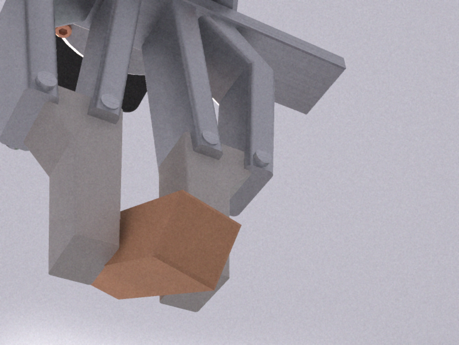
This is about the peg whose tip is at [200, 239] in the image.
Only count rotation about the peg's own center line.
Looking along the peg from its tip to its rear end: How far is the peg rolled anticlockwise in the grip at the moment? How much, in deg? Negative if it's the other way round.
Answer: -12.7

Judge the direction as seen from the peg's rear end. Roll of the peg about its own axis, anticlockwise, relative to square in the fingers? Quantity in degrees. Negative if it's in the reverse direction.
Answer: 12.7

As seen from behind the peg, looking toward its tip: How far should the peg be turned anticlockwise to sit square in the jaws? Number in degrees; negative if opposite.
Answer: -12.7

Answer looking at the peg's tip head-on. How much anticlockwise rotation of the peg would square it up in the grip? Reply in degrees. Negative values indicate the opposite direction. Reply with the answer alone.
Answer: 12.7
